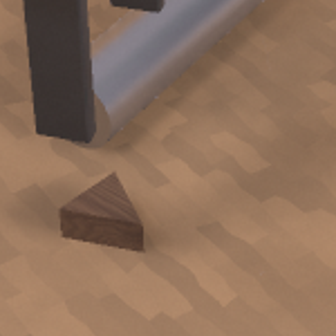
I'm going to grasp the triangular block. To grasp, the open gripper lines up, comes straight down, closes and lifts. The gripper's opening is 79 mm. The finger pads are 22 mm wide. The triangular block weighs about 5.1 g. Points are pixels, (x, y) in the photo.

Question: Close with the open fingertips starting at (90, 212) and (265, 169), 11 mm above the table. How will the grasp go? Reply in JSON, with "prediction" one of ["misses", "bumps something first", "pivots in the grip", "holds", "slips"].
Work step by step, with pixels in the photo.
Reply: Way in: a finger hits the triangular block at (95, 215).
Answer: {"prediction": "bumps something first"}
